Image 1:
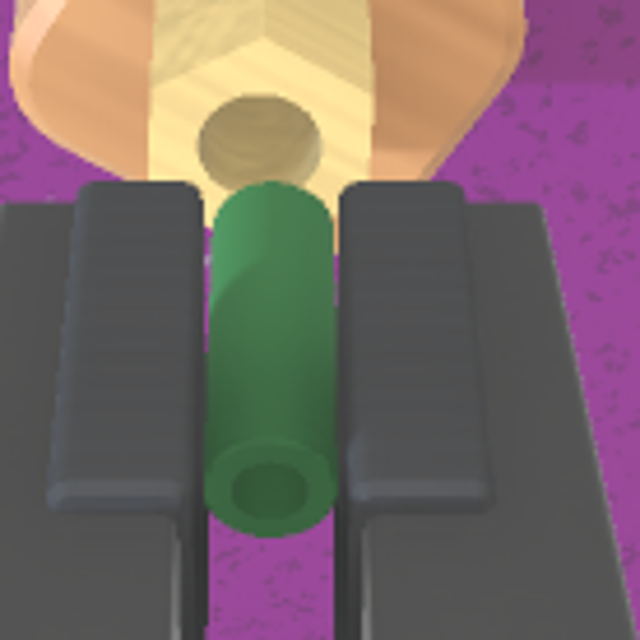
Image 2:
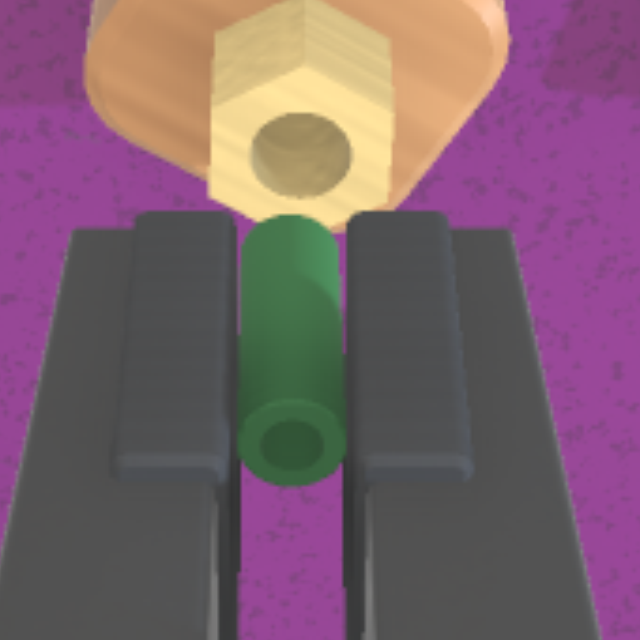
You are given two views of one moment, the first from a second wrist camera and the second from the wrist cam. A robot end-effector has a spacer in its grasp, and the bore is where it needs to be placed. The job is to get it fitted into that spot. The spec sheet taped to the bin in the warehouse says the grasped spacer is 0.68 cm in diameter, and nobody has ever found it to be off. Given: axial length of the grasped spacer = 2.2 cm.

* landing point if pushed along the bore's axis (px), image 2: [289, 172]
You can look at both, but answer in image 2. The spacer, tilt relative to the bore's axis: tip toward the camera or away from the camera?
away
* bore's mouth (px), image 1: [259, 146]
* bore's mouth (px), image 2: [300, 156]
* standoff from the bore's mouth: 10.6 mm
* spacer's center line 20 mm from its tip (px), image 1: [270, 470]
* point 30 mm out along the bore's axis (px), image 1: [258, 472]
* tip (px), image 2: [289, 255]
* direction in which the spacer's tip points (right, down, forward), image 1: [0.01, -0.62, 0.78]
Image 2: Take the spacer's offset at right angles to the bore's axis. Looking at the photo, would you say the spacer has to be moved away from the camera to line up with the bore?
No
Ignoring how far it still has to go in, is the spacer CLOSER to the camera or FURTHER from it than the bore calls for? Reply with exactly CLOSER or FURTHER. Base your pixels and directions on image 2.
FURTHER
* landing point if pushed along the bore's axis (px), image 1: [273, 127]
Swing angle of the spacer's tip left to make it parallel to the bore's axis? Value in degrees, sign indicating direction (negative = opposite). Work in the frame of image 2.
0
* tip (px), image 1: [273, 230]
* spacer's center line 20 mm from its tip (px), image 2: [292, 430]
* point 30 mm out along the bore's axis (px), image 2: [302, 417]
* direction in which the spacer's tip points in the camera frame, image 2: [-0.01, -0.56, 0.83]
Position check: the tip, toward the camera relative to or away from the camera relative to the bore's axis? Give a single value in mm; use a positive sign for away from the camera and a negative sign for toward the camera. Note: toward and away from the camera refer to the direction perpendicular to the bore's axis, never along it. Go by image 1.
-1.4
